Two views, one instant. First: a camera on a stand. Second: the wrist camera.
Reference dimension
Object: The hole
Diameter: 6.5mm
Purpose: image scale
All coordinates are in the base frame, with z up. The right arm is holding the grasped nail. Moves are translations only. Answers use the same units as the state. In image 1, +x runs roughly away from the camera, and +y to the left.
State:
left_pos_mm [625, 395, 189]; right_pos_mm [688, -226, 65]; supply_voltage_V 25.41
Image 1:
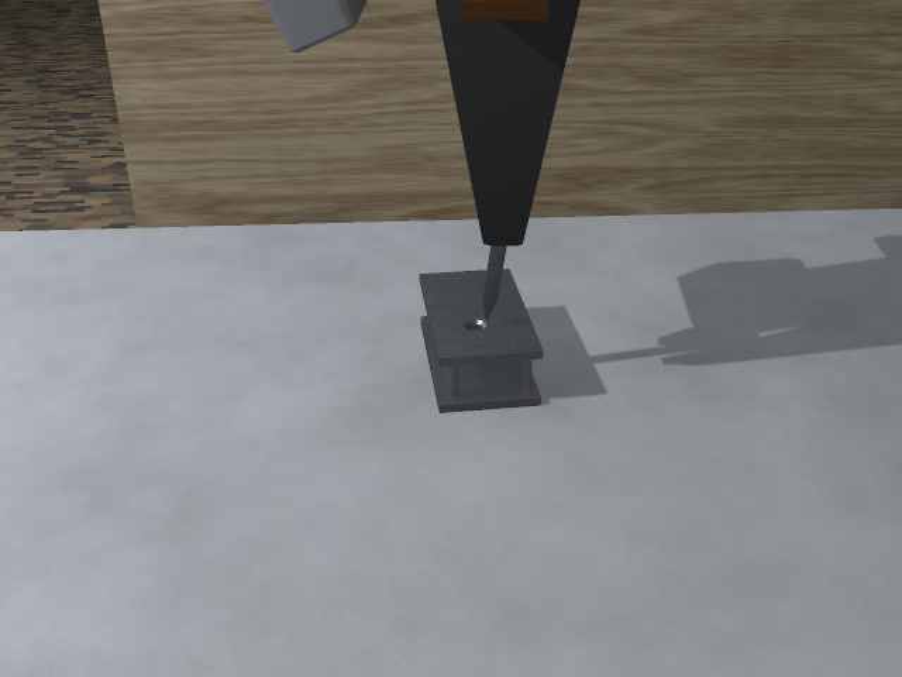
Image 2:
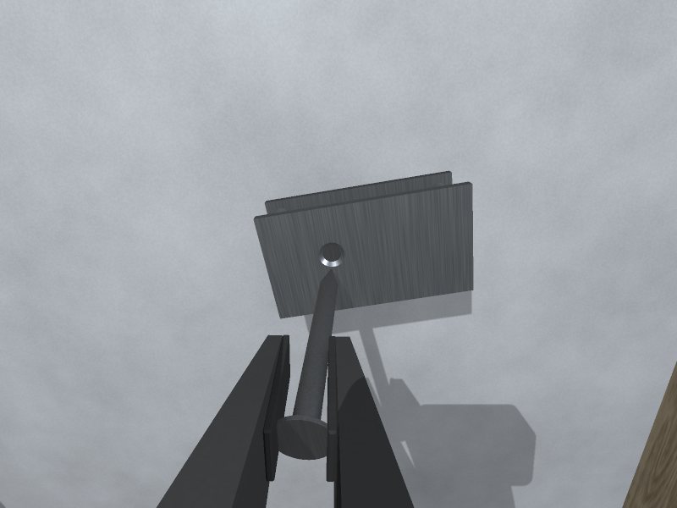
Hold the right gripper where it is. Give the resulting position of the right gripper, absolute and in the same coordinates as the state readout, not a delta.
[688, -226, 65]
